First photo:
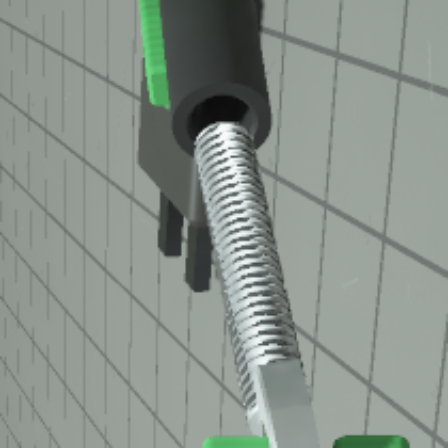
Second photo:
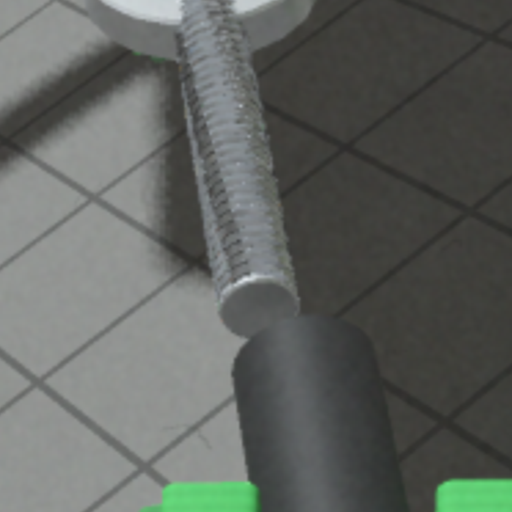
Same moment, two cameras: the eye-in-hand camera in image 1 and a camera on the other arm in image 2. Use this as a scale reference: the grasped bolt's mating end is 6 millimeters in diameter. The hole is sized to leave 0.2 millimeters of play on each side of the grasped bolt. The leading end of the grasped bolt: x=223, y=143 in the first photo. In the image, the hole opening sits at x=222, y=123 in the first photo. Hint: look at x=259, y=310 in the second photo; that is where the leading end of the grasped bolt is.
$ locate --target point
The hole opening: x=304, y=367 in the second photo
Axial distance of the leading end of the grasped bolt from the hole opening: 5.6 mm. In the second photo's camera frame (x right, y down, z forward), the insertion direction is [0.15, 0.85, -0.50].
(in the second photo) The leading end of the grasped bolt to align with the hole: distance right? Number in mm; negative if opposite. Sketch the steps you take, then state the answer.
Tip at x=259, y=310, hole at x=304, y=367
Gap along the axis ≈ 5.6 mm
Pushed straight in, it lands at x=269, y=369
Its miss has a component of 34.8 px left
Scale that way ≈ 14.36 px/mm
Offset = 34.8 / 14.36 = 2.4 mm
Answer: +2.4

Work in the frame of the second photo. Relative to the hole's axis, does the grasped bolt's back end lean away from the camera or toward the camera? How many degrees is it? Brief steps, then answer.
Tip at x=259, y=310
30 mm back along its center line: x=213, y=49
If it were straight, that would be at x=211, y=32
The difference has a component of 16.6 px away from the camera
At about 10.46 px/mm, that's 16.6 / 10.46 = 1.6 mm
Its back end leans asin(1.6 / 30) = 3° that way, so its tip points toward the camera
Answer: Away, 3 degrees
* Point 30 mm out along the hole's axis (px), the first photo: x=251, y=351
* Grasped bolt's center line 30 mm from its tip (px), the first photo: x=272, y=380
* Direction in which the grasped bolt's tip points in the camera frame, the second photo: [0.15, 0.82, -0.55]
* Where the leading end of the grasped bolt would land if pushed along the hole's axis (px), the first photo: x=218, y=104

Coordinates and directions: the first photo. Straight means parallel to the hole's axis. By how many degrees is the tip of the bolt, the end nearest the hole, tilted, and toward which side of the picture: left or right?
3° to the left

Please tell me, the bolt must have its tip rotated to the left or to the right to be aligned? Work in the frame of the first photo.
To the right.
